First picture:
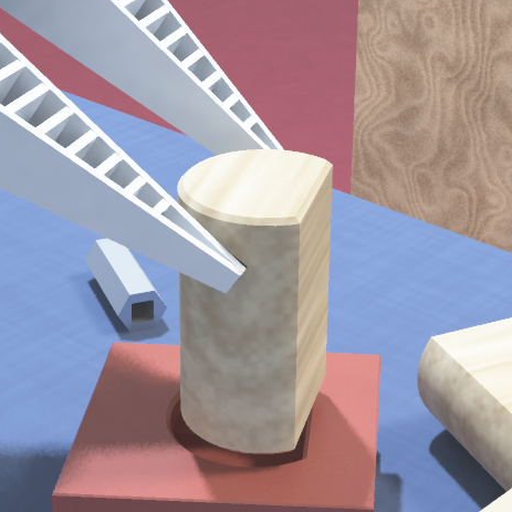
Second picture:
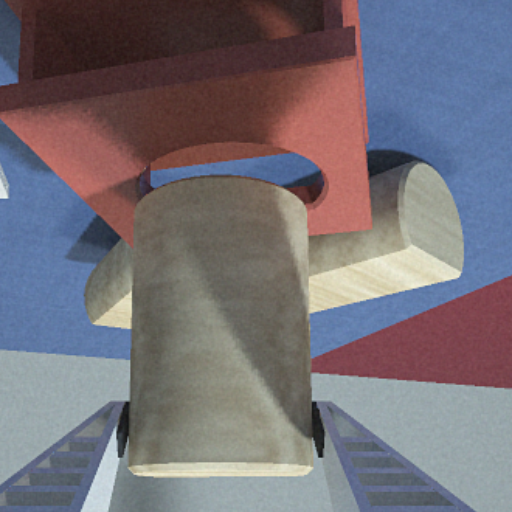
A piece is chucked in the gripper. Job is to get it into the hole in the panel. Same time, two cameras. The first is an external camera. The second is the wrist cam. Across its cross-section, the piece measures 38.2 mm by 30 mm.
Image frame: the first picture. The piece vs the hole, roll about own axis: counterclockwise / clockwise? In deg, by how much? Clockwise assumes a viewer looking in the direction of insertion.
Clockwise, 9 degrees

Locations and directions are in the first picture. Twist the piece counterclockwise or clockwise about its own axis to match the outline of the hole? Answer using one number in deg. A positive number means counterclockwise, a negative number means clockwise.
9

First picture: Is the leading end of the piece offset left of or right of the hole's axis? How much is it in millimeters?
Right, 1.7 mm

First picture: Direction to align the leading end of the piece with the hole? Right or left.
Left

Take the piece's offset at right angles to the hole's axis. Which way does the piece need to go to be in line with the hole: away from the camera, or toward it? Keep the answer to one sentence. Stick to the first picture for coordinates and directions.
It needs to go away from the camera.

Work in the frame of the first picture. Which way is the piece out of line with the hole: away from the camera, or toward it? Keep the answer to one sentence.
It is out of line toward the camera.
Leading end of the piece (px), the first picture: (264, 408)
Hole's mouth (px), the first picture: (257, 413)
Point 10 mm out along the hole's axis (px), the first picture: (257, 377)
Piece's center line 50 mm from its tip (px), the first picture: (267, 213)
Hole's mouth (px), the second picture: (231, 192)
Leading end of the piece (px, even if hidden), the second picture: (220, 213)
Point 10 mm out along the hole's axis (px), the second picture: (231, 236)
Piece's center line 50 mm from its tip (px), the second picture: (220, 437)
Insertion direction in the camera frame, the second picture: [0.00, -0.98, 0.18]
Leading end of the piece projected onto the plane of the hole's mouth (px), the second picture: (220, 198)
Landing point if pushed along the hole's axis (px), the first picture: (264, 421)
